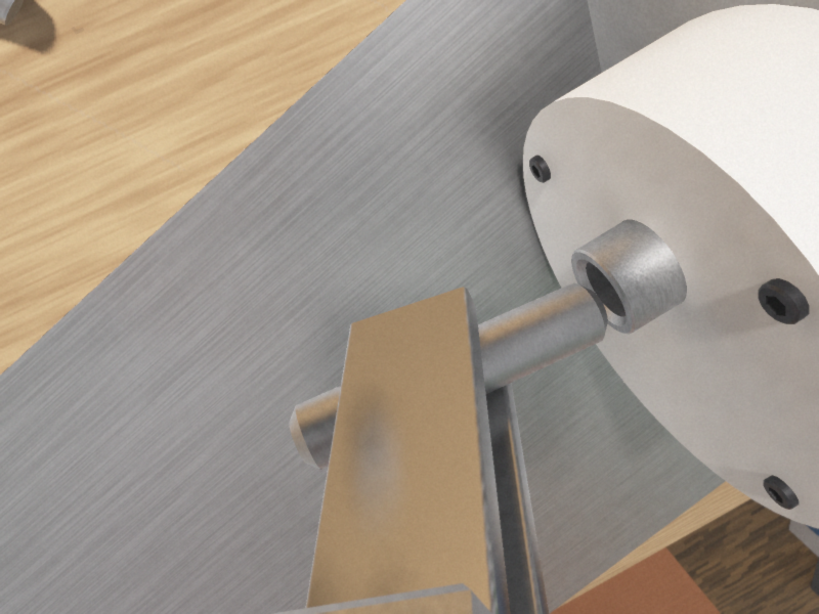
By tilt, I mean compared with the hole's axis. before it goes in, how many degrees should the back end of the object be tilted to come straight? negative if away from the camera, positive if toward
-6.6°
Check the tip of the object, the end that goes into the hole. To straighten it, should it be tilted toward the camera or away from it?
Toward the camera
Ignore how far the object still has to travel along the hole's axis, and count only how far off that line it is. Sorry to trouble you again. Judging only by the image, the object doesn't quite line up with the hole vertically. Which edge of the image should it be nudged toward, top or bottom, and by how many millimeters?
Top, 2.0 mm
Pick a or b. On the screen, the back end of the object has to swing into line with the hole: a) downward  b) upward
a
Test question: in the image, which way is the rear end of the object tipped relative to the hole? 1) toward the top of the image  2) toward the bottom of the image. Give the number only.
1
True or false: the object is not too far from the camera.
True
